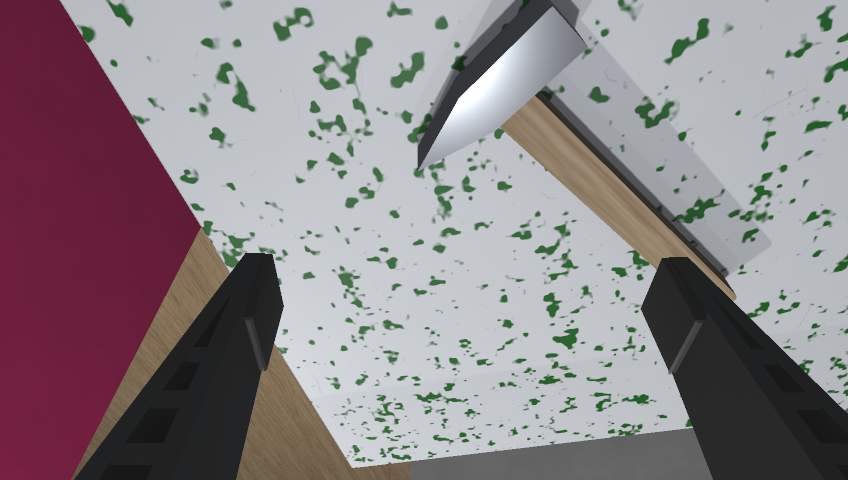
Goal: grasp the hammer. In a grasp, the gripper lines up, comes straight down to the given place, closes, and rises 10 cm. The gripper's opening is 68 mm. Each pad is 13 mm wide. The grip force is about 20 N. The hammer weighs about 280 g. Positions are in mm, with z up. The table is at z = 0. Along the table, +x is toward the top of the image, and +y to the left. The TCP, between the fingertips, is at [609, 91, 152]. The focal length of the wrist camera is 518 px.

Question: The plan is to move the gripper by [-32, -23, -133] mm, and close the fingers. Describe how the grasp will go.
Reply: It's held firmly, and lifts cleanly.
